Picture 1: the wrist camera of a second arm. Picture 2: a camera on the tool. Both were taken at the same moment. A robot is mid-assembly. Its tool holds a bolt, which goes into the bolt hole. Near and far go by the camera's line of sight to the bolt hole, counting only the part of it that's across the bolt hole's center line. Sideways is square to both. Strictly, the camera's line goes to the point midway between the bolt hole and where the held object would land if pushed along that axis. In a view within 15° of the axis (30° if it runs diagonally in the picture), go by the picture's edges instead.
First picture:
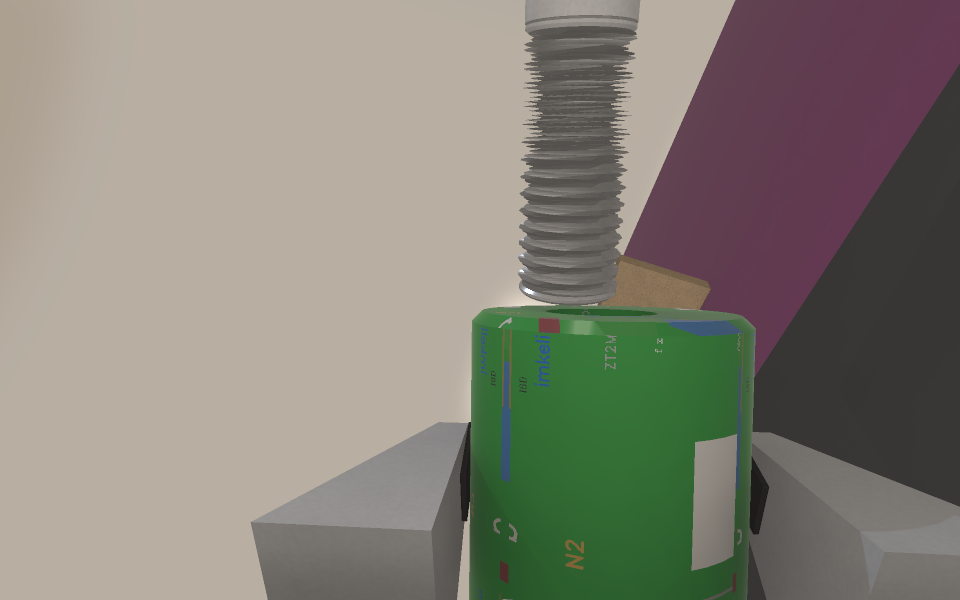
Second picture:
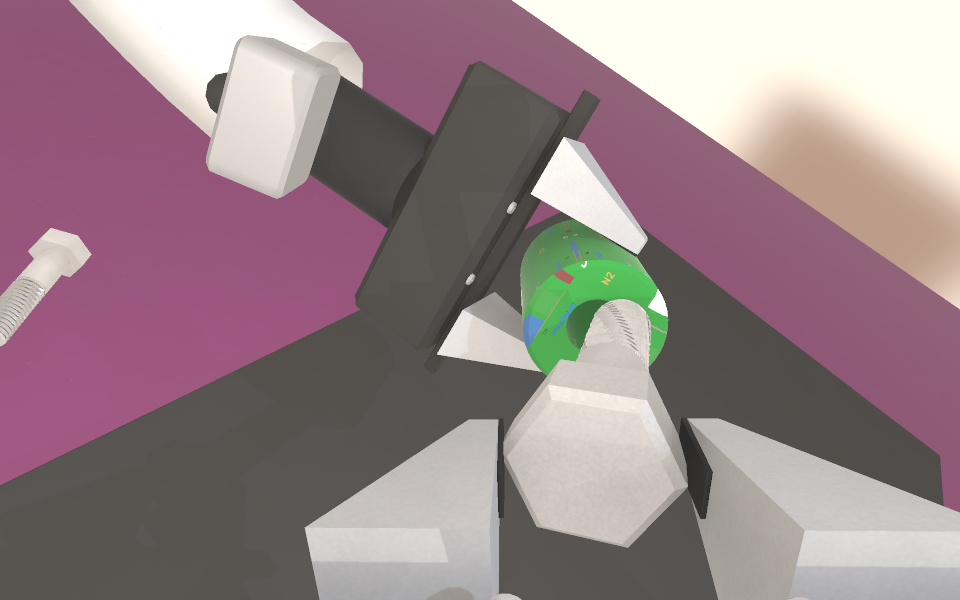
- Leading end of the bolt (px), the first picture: (566, 290)
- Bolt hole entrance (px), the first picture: (600, 312)
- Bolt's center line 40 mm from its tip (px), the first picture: (578, 76)
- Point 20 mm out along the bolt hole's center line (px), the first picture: (602, 205)
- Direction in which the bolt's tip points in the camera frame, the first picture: [0.00, 0.95, 0.32]
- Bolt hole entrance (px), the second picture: (595, 326)
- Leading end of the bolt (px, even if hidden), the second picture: (621, 325)
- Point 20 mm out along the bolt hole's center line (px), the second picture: (604, 352)
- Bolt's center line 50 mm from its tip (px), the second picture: (609, 379)
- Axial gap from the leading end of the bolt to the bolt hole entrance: 4 mm
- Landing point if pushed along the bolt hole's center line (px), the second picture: (619, 321)
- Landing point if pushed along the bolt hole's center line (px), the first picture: (566, 309)

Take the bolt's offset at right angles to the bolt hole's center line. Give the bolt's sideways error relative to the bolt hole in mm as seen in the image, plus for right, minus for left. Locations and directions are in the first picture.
-7 mm

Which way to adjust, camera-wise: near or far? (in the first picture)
Near.

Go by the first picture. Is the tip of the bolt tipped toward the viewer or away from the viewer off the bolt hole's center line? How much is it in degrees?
Away, 16°

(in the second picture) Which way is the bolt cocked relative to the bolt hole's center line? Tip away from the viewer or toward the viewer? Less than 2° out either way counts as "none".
Away

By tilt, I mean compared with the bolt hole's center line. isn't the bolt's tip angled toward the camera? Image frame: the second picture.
no
